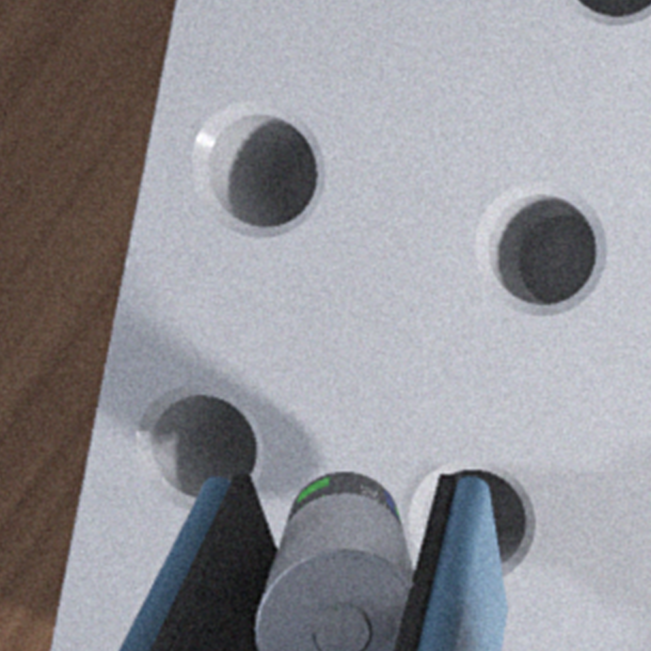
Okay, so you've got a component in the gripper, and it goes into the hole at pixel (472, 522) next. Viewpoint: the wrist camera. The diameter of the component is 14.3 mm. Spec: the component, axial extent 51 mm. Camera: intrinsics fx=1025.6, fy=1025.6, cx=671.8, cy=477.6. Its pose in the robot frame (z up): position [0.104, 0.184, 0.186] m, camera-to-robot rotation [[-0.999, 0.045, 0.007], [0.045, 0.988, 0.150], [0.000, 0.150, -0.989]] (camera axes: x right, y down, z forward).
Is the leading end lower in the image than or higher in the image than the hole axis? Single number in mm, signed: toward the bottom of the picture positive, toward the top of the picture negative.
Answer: -2
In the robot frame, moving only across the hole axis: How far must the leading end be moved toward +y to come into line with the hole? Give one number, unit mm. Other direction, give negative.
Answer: 3
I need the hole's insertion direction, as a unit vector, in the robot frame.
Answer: [0.00, 0.00, -1.00]
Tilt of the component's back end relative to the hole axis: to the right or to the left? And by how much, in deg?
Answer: 17 degrees right
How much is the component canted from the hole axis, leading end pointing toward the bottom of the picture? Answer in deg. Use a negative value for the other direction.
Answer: 0
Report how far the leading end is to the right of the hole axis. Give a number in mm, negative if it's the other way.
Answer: -15
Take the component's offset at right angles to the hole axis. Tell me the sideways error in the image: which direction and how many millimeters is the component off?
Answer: Left, 15 mm
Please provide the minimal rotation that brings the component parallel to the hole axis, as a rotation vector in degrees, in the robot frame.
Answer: [1, 17, 0]
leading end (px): [344, 523]
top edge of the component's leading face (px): [342, 471]
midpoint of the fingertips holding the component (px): [366, 546]
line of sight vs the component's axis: 11 degrees
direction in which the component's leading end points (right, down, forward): [-0.30, -0.14, 0.94]
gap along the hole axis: 11 mm
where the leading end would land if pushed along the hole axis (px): [367, 509]
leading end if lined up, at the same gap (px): [456, 537]
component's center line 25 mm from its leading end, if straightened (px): [272, 568]
